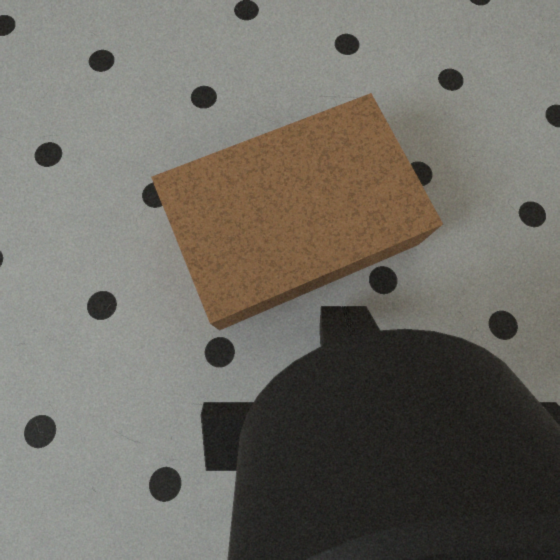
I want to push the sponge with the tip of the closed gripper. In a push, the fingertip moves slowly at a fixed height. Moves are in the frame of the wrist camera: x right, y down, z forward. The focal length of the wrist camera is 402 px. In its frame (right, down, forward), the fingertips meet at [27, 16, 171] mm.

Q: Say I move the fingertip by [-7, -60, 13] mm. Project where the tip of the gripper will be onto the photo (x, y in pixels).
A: [323, 183]

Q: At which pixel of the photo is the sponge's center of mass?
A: [294, 213]

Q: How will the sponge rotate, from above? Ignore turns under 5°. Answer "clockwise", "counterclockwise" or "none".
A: counterclockwise

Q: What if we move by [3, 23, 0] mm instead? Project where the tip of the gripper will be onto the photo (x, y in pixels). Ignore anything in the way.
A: [350, 371]

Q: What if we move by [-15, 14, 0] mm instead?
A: [308, 351]
